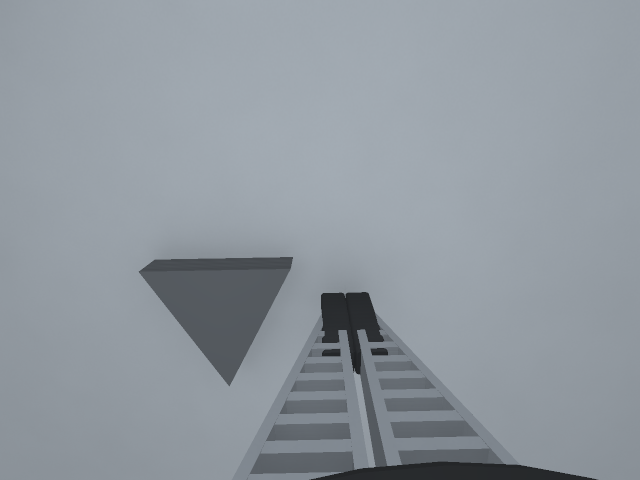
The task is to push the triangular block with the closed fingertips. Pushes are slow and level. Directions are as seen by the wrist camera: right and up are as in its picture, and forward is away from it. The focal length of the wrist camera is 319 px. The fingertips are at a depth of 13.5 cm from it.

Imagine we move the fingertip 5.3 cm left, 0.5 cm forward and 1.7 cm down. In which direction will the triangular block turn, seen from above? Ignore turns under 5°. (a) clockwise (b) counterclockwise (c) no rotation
a
